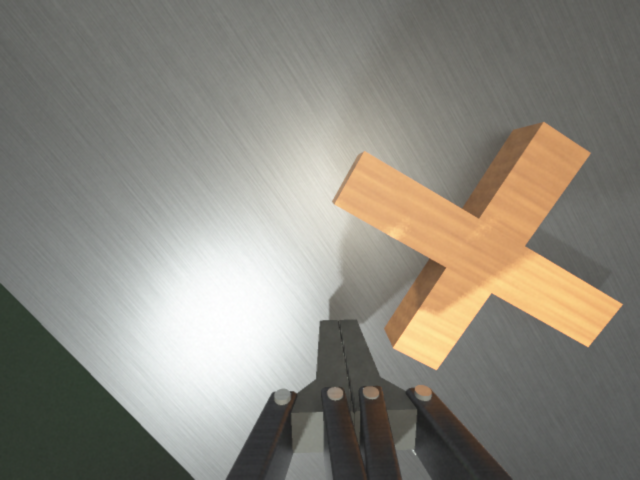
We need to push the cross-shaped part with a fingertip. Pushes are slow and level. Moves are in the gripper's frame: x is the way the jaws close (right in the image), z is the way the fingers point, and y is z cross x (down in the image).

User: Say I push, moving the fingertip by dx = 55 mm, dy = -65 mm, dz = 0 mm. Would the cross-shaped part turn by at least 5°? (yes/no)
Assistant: yes

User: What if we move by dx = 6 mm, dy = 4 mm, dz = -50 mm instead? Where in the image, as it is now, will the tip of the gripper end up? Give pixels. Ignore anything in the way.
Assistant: (373, 432)
